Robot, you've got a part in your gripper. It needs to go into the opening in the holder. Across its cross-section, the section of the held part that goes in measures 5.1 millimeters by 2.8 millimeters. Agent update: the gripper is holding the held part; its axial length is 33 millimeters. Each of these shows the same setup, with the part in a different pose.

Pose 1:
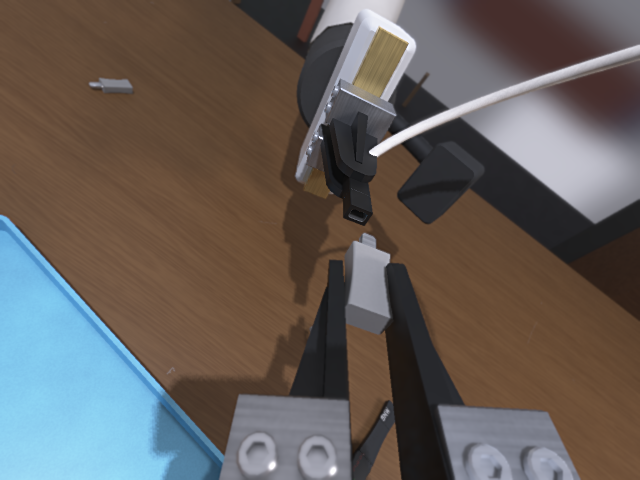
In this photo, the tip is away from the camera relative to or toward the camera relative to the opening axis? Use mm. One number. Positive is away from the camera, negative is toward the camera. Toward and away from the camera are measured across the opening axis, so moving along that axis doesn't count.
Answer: +1

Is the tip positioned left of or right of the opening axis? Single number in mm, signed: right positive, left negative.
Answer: +3

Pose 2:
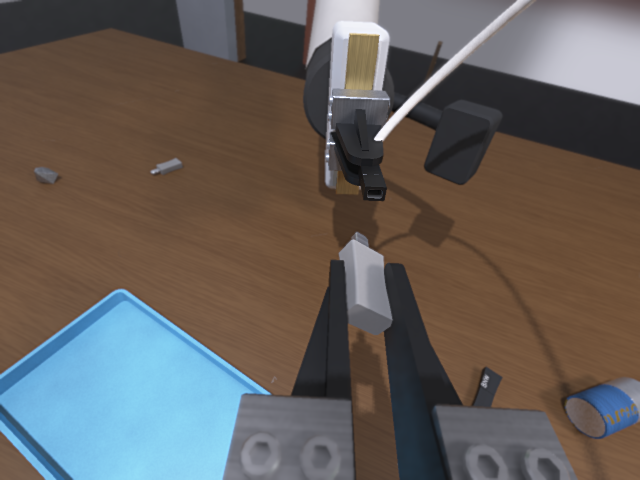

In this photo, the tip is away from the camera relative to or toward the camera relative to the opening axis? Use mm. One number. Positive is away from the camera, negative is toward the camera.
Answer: -3

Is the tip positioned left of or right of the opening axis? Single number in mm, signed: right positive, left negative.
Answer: -8

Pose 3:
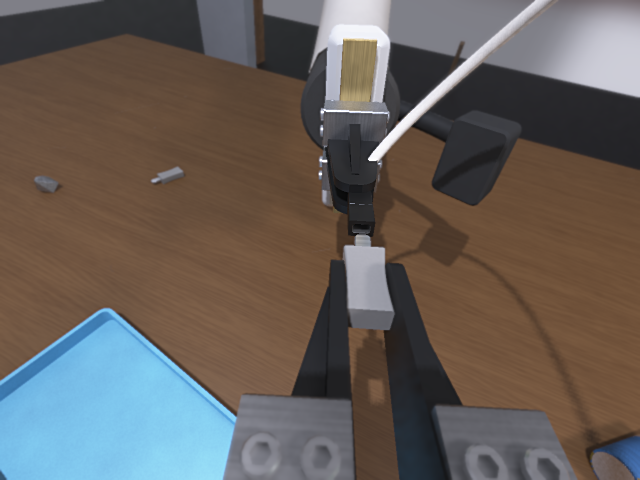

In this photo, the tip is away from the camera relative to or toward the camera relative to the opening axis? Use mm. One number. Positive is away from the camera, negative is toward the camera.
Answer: 0

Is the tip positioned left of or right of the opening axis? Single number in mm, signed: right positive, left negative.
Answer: 0
